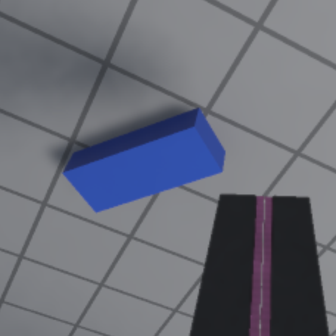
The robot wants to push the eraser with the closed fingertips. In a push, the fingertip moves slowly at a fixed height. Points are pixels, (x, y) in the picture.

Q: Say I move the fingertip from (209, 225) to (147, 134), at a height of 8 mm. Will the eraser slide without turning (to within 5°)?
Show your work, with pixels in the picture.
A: In the picture, it goes mostly up.
The center of mass is at (145, 162).
The push's line passes right of the center of mass.
Pushing up, right of the center of mass, turns it counterclockwise.
Answer: No.
